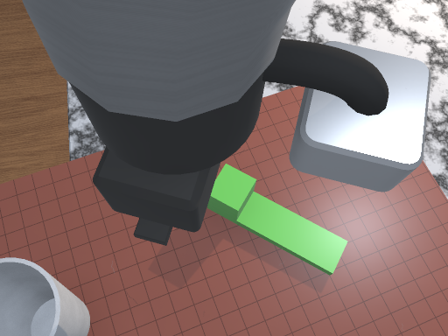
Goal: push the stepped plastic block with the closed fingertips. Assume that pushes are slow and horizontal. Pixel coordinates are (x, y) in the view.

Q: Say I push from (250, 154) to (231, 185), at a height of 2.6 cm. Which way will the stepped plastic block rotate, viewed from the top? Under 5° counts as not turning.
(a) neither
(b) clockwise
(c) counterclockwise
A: c
